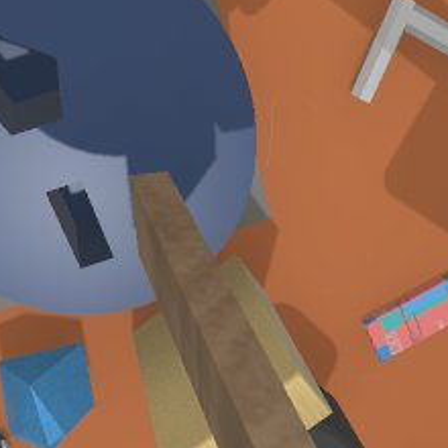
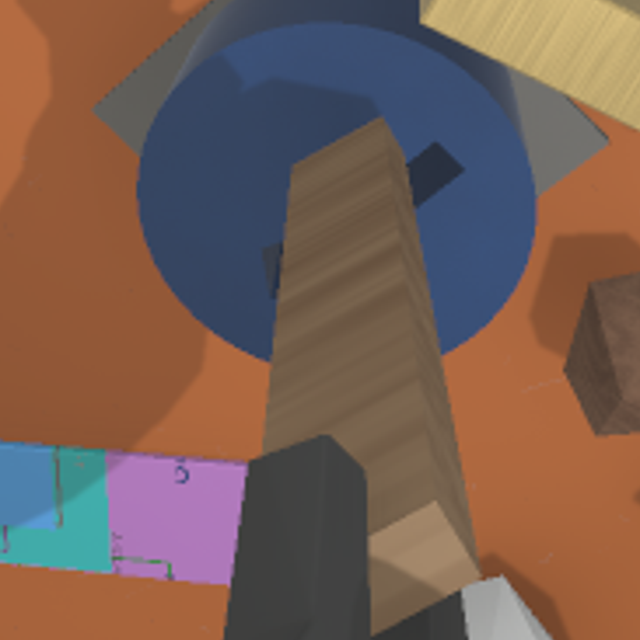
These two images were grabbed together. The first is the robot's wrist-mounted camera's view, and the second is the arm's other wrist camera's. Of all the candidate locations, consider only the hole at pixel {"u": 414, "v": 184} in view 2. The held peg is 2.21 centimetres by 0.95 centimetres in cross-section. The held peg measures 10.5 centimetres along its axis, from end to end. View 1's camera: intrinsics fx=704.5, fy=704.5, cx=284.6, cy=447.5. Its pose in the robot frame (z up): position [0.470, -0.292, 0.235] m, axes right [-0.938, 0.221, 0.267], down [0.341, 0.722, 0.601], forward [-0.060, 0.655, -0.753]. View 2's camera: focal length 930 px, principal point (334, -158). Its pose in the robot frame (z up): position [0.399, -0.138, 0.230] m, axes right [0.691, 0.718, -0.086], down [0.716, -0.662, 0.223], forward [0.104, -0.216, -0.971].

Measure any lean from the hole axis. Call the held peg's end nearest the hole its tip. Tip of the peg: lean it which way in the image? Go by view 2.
Right
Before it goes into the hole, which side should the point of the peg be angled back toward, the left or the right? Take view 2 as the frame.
It should be angled back toward the right.
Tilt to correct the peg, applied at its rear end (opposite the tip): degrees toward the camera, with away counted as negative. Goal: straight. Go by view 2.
-8.9°
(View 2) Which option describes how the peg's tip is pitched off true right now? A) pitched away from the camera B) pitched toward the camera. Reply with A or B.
A
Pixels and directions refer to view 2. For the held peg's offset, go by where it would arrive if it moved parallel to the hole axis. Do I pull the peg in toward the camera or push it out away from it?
Push it out away from the camera, 12.4 mm.
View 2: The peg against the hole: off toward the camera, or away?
toward the camera
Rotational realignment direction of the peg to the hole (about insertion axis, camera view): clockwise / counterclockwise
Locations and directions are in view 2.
counterclockwise
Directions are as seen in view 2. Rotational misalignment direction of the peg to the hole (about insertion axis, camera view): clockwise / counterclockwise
clockwise
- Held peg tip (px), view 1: (152, 214)
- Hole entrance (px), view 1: (81, 226)
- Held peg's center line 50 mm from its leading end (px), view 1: (205, 328)
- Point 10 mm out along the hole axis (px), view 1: (82, 240)
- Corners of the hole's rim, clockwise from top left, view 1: (45, 192), (81, 180), (114, 257), (80, 269)
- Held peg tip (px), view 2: (348, 159)
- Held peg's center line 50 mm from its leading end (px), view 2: (352, 289)
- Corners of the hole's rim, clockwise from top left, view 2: (363, 198), (436, 140), (465, 170), (393, 226)
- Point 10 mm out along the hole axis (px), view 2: (414, 210)
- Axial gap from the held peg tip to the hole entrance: 12.0 mm
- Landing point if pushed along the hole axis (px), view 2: (351, 130)
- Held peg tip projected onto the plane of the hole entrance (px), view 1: (147, 199)
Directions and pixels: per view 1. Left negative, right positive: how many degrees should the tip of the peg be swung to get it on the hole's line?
4.1°
